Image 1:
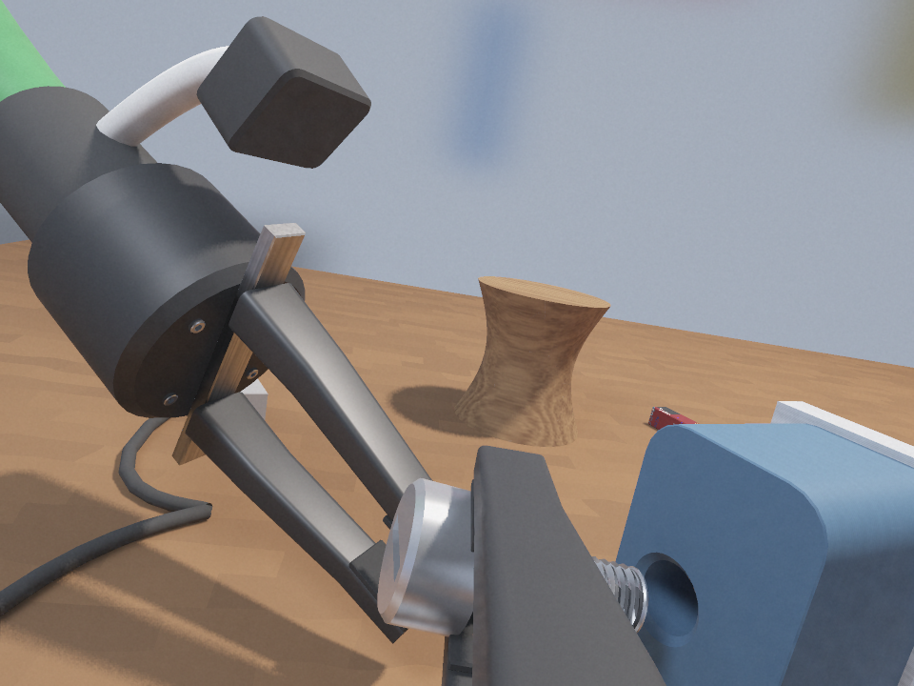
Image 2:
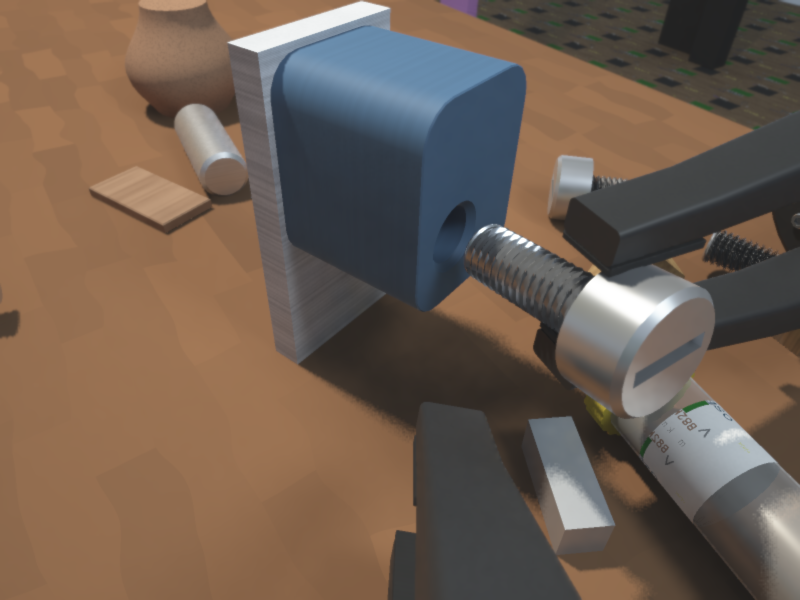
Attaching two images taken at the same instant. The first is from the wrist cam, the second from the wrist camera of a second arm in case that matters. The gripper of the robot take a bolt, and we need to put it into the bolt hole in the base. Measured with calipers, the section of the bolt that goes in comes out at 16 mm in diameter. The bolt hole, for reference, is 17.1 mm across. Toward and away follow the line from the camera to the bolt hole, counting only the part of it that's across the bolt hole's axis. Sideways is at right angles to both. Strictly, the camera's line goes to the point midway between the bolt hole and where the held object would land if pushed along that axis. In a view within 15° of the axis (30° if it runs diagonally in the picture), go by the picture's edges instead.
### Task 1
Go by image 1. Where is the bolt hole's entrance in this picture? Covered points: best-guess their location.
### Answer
(663, 598)
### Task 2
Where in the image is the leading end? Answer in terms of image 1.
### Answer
(631, 602)
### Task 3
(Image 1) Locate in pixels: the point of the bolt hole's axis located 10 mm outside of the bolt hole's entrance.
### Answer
(631, 604)
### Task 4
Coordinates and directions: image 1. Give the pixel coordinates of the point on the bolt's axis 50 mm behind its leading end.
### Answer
(426, 553)
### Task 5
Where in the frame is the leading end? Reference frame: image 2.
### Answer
(485, 250)
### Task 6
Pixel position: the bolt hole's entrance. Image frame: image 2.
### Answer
(455, 237)
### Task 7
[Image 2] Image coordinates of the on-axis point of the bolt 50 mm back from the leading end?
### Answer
(640, 342)
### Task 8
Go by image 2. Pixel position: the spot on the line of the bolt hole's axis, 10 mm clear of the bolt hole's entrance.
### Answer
(486, 250)
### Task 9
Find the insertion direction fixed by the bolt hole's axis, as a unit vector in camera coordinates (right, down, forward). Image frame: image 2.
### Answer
[-0.79, -0.41, 0.45]
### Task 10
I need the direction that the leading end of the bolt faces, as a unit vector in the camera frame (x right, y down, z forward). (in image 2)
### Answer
[-0.54, -0.44, 0.72]
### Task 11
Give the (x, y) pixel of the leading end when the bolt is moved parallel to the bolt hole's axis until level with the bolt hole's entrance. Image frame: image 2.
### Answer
(454, 237)
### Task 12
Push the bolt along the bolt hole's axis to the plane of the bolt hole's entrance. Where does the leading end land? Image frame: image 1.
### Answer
(662, 596)
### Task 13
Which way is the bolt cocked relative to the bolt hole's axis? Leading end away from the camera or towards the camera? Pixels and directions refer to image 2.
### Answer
Away
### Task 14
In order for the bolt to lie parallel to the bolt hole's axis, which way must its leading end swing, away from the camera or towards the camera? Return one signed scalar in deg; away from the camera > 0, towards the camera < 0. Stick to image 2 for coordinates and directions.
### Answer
-20.8
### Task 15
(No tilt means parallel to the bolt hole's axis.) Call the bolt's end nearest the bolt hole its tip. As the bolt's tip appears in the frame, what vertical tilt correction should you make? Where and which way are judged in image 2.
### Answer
Tip tilted down
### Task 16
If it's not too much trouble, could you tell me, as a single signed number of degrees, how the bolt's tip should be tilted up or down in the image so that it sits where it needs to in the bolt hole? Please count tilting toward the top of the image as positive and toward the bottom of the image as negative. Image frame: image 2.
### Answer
-5.2°
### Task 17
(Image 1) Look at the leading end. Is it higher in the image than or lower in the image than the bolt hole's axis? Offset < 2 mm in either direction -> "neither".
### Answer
neither
